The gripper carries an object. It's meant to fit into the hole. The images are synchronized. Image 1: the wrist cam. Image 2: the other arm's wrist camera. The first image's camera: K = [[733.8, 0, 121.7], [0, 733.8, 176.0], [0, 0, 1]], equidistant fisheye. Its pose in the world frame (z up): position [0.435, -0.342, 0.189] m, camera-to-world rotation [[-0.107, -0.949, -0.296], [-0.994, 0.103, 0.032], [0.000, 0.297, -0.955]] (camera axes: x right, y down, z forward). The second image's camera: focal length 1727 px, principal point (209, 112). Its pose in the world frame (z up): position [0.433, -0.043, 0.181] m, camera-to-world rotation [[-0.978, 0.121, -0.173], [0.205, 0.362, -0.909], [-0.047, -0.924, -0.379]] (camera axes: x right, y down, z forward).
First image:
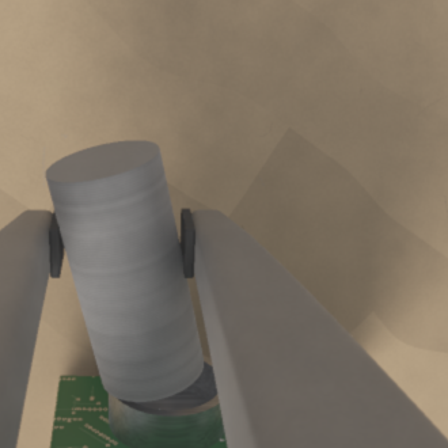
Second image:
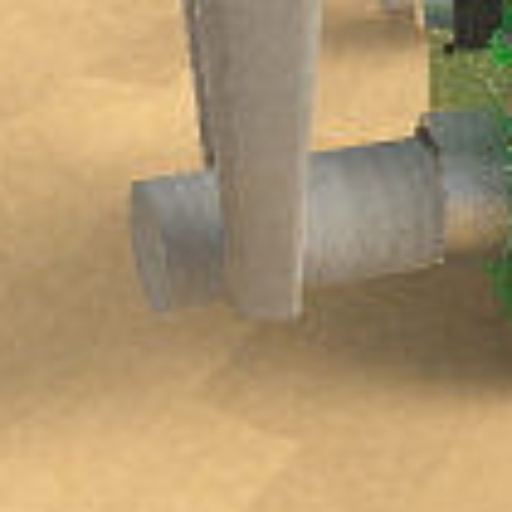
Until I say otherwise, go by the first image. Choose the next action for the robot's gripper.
Tilt the object's tail end 12.3° to the right, pivoting on its leading end. Shift the object 4.3 mm to the right. Then guide it straight in.
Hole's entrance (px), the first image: (169, 380)
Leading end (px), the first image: (152, 370)
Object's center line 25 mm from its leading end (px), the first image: (131, 283)
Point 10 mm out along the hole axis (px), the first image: (171, 346)
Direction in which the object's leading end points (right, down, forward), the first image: [0.22, 0.93, 0.31]
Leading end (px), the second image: (419, 201)
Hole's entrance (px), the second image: (428, 190)
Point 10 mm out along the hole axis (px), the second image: (379, 194)
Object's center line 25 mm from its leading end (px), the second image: (300, 221)
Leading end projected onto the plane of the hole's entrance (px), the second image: (433, 200)
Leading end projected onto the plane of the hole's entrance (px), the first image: (152, 380)
